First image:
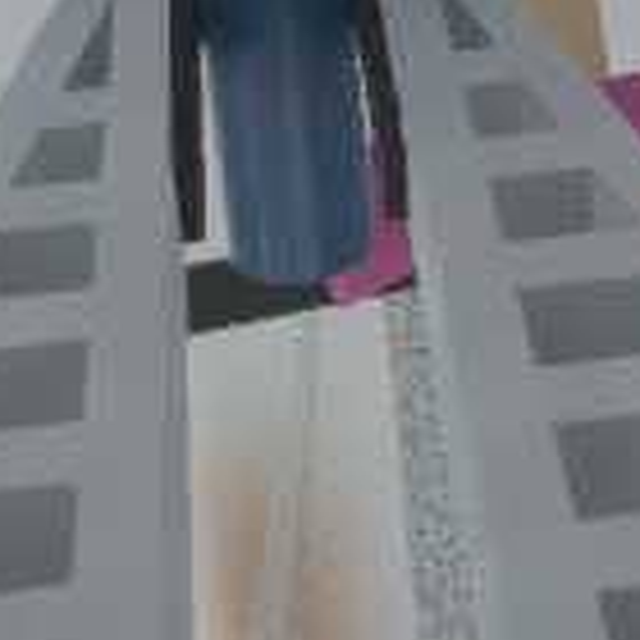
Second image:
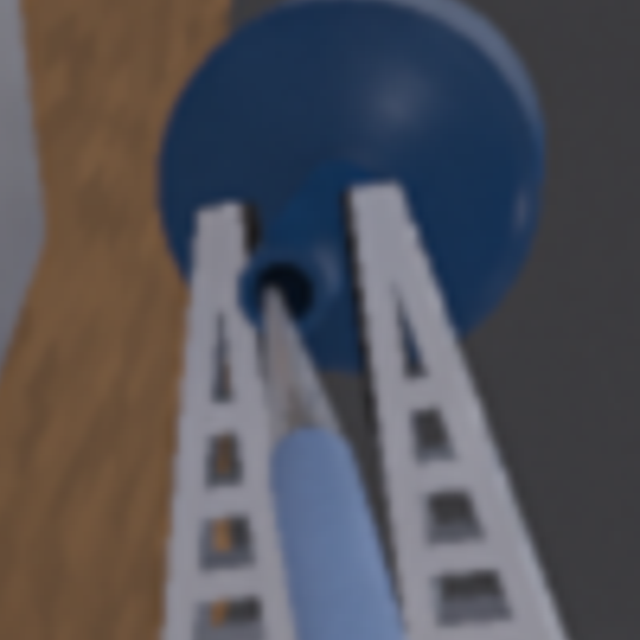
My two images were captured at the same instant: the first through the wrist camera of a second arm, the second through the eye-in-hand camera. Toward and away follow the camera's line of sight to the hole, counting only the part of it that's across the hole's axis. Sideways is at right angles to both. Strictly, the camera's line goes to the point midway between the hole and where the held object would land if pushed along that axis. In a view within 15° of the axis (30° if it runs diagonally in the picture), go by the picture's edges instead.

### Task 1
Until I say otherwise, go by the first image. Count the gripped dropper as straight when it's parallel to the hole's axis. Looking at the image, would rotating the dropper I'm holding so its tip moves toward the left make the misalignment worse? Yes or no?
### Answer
No
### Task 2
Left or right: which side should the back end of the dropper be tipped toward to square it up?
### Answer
Right
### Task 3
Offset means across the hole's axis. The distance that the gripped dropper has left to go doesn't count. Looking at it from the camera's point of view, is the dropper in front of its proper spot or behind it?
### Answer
behind
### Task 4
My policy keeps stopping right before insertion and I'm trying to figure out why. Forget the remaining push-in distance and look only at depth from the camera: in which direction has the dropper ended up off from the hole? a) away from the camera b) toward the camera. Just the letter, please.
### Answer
a
